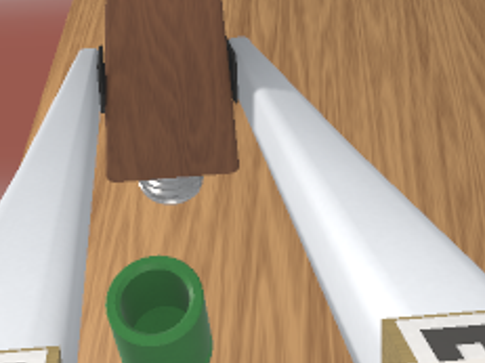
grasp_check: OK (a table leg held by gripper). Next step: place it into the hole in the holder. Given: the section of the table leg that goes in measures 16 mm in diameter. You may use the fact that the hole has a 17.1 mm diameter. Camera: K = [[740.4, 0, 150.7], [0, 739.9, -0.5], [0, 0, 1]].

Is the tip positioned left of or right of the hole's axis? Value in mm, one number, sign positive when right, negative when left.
10.2
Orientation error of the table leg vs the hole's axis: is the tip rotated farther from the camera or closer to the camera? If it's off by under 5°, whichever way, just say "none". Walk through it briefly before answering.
If it were straight, the table leg would be seen about 41° from end-on
It's seen about 40° from end-on
Its tail end leans 41 - 40 = 1° closer to the camera, so its tip points farther from the camera
So: none
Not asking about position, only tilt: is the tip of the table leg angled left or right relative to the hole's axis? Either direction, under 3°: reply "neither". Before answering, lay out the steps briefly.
Tip at (170, 179)
50 mm back along its center line: (162, 16)
If it were straight, that would be at (138, 16)
The difference has a component of 23.6 px right
At about 4.95 px/mm, that's 23.6 / 4.95 = 4.8 mm
Its tail end leans asin(4.8 / 50) = 6° that way, so its tip points left
So: Left
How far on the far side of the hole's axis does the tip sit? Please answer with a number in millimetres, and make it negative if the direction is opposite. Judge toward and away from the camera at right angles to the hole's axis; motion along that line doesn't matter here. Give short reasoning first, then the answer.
Tip at (170, 179), hole at (154, 297)
Gap along the axis ≈ 23.4 mm
Pushed straight in, it lands at (182, 239)
Its miss has a component of 49.5 px farther from the camera
Scale that way ≈ 3.46 px/mm
Offset = 49.5 / 3.46 = 14.3 mm
So: 14.3
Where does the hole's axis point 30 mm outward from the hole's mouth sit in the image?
(134, 219)
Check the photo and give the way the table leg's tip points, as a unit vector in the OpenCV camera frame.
[0.05, 0.80, 0.59]
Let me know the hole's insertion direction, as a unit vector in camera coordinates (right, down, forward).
[0.15, 0.80, 0.58]
